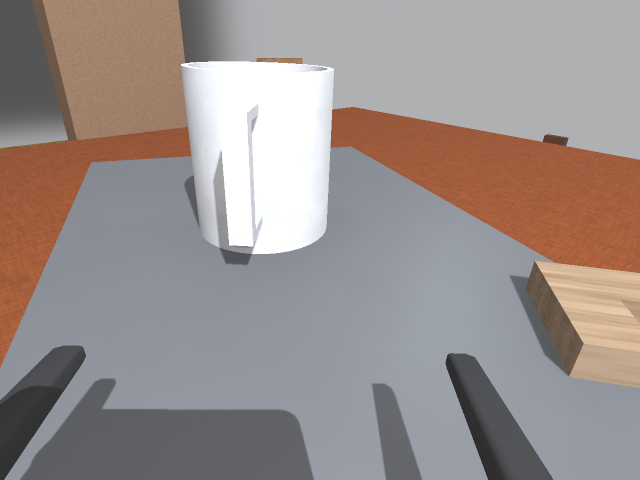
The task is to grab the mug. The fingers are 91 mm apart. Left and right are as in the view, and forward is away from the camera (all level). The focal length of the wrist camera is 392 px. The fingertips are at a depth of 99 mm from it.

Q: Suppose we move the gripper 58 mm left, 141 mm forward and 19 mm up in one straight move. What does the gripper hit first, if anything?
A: The mug

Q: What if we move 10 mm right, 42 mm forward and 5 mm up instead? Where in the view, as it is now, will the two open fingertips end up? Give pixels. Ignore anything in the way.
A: (176, 255) and (442, 262)

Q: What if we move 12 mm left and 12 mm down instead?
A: (49, 386) and (393, 392)

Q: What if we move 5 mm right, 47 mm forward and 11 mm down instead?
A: (174, 283) and (418, 289)

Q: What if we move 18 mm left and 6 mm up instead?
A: (4, 331) and (378, 339)

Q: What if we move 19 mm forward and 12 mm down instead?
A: (127, 339) and (421, 345)

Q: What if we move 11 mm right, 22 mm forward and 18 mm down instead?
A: (169, 346) and (448, 351)
